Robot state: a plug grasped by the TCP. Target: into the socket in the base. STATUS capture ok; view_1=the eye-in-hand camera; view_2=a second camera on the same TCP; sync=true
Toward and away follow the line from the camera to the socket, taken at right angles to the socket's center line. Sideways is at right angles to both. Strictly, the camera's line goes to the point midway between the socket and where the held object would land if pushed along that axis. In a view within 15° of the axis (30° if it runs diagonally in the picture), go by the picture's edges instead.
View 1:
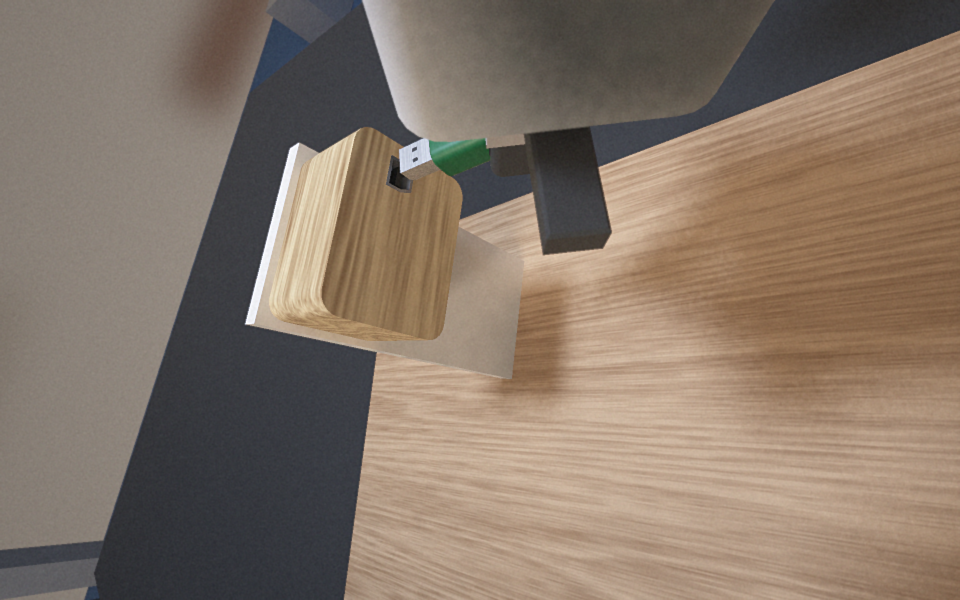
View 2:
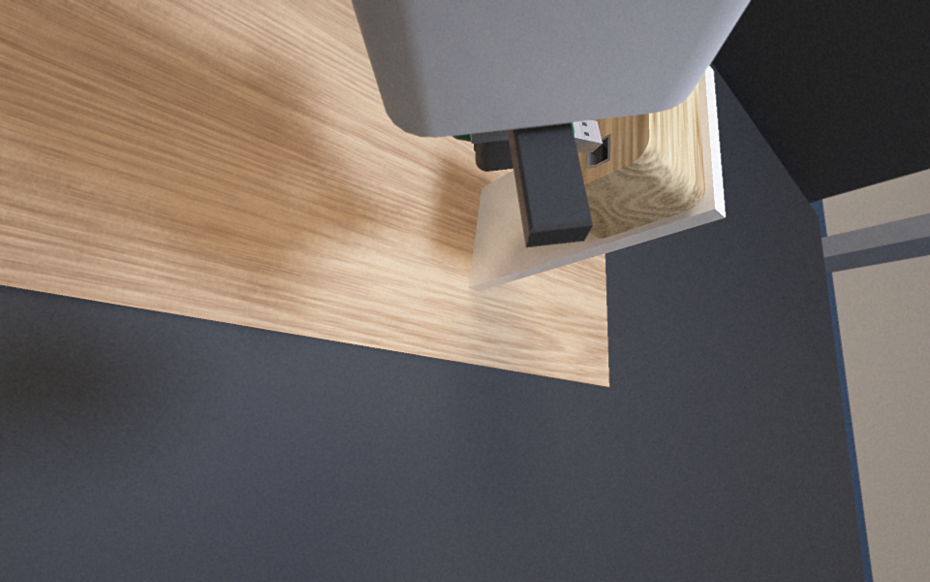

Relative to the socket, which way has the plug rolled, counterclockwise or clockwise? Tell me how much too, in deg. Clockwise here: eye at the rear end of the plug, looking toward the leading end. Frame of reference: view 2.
5° counterclockwise
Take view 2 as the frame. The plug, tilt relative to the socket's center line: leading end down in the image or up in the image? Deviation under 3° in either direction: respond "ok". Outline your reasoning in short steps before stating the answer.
Leading end at (592, 139)
10 mm back along its center line: (566, 134)
If it were straight, that would be at (571, 123)
The difference has a component of 11.7 px down in the image
At about 3.64 px/mm, that's 11.7 / 3.64 = 3.2 mm
Its rear end leans asin(3.2 / 10) = 19° that way, so its leading end points up in the image
Answer: Up
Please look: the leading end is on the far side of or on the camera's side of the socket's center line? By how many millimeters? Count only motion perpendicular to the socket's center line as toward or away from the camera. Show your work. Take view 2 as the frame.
View 2: leading end at (592, 139), socket at (597, 153)
View 1: leading end at (406, 167), socket at (400, 176)
Let g be the gap along the axis, d the offset away from view 2's camera, and s the offset downward in view 2
s ≈ -2.1 mm
In view 2 it looks 3.9 mm out along the axis: 0.78 g + 0.63 d + 0.01 s = 3.9
In view 1 it looks -1.8 mm across the axis (down is positive): 0.99 d + 0.11 s = -1.8
Solving: g = 6.3 mm, d = -1.6 mm
Answer: 1.6 mm to the camera's side
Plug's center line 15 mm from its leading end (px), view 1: (448, 148)
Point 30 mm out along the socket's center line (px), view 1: (468, 147)
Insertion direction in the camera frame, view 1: [-0.73, 0.07, 0.68]
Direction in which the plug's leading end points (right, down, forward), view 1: [-0.87, 0.23, 0.43]
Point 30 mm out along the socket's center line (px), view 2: (533, 103)
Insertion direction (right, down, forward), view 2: [0.78, 0.30, 0.55]
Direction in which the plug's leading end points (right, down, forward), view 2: [0.91, 0.03, 0.42]
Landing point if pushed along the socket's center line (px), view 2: (604, 149)
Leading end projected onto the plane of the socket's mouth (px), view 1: (394, 172)
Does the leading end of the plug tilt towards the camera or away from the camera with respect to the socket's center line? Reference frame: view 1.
Towards
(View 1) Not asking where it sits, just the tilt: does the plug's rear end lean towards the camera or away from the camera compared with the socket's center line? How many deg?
19° away
